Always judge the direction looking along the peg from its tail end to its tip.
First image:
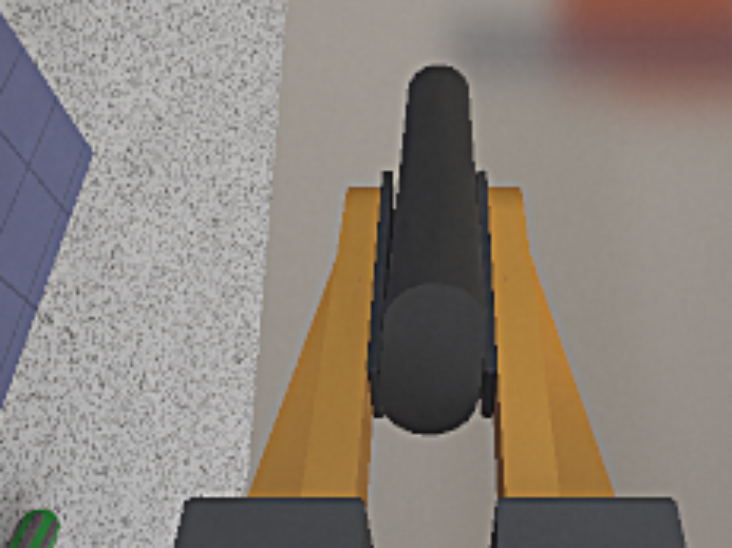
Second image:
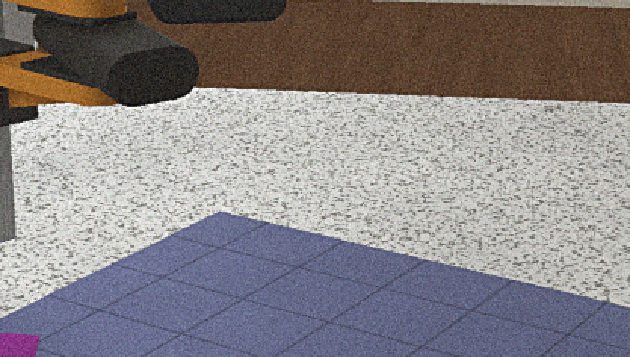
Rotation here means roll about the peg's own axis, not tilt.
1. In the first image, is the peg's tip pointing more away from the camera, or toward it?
Away
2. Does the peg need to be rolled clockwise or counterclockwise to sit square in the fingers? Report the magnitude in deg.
5 degrees counterclockwise
